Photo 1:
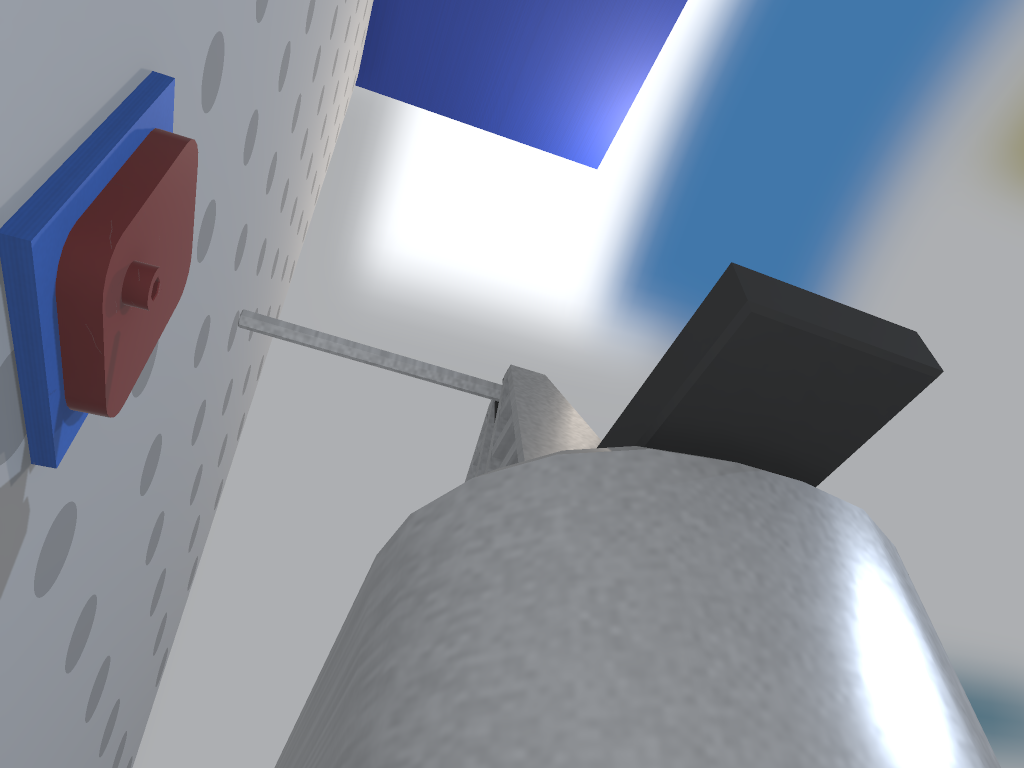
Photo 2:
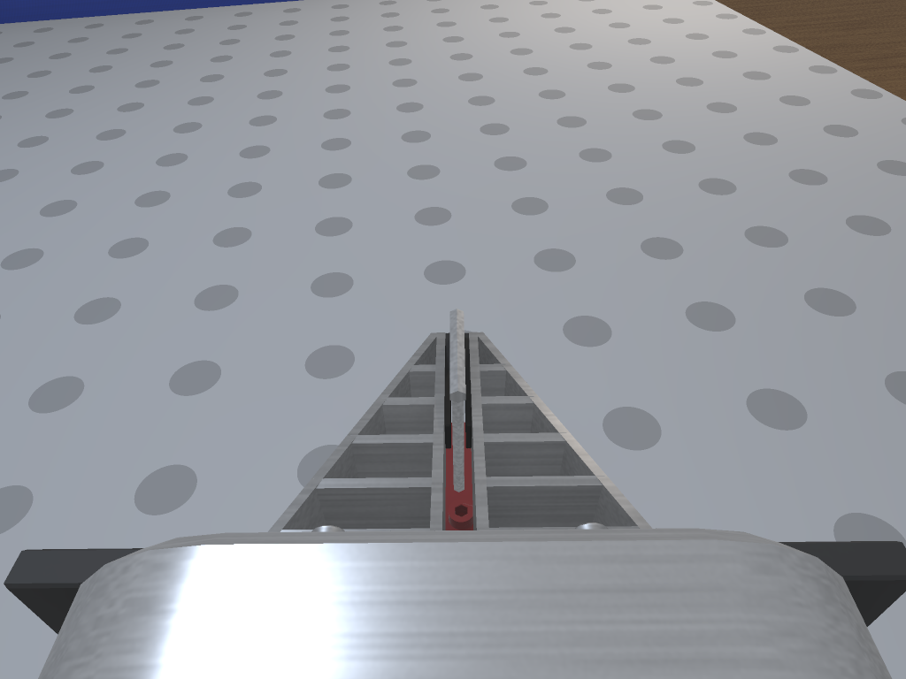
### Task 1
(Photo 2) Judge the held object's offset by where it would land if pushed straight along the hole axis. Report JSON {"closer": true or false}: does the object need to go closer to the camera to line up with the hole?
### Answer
{"closer": false}

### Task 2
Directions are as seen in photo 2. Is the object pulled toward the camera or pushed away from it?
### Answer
pulled

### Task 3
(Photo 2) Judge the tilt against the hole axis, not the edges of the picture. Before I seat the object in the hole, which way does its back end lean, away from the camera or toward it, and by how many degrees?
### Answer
Toward the camera, by 1.6 degrees.

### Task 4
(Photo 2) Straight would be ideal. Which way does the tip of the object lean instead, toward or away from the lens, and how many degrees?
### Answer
Away from the lens, 1.6°

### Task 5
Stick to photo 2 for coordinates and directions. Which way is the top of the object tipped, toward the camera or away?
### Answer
toward

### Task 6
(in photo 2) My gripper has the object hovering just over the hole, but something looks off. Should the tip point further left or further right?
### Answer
Further right.
